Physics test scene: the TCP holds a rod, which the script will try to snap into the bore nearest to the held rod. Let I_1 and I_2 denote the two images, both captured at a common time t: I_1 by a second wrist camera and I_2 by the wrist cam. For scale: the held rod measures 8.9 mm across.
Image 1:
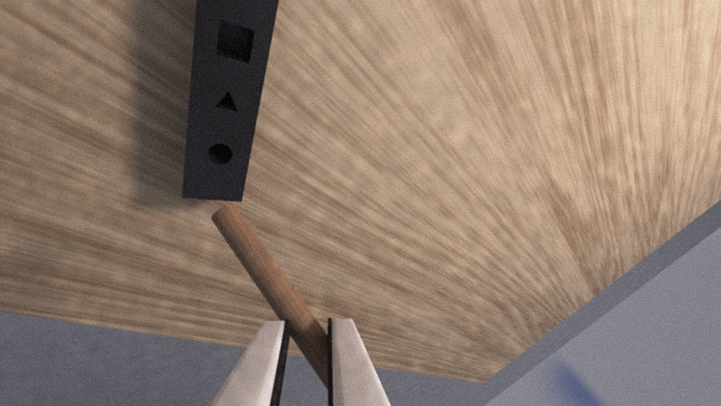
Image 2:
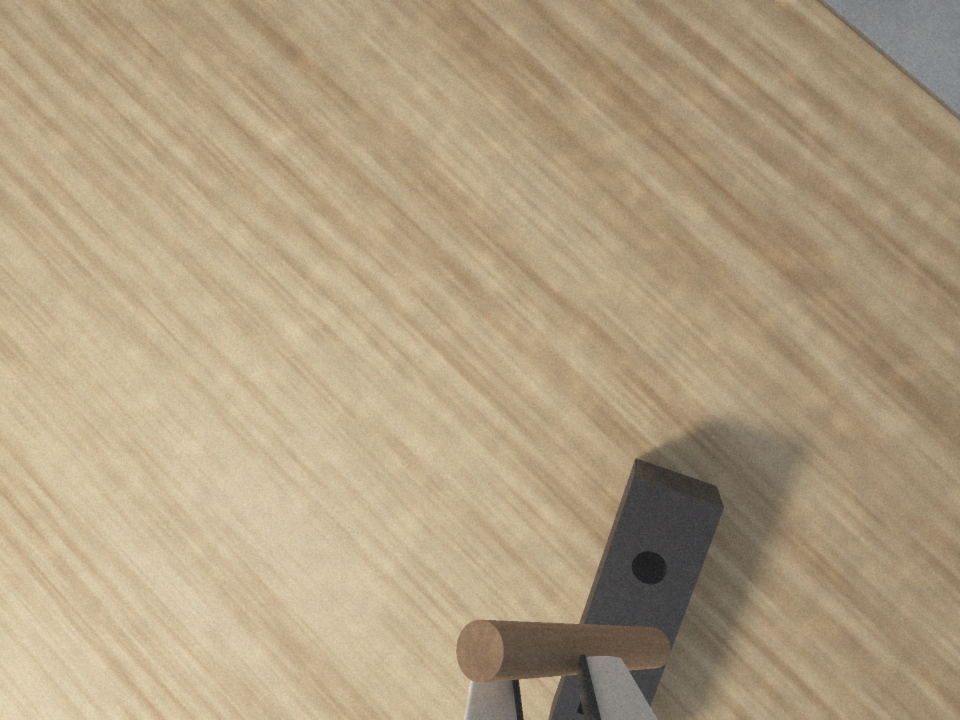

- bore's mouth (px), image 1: [220, 154]
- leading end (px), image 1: [223, 213]
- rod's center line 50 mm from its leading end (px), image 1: [309, 335]
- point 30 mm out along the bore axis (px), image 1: [223, 189]
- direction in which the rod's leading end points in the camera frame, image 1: [-0.63, -0.74, 0.25]
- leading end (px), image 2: [652, 647]
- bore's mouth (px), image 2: [649, 567]
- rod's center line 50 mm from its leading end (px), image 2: [547, 649]
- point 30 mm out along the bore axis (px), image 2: [649, 615]
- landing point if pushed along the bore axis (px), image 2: [651, 568]
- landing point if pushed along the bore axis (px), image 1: [219, 154]
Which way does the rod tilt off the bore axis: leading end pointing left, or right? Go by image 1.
left
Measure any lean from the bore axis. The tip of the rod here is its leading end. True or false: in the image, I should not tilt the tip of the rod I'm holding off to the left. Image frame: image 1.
True
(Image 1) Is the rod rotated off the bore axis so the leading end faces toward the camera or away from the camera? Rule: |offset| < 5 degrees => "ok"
toward
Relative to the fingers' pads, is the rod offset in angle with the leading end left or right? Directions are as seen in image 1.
left
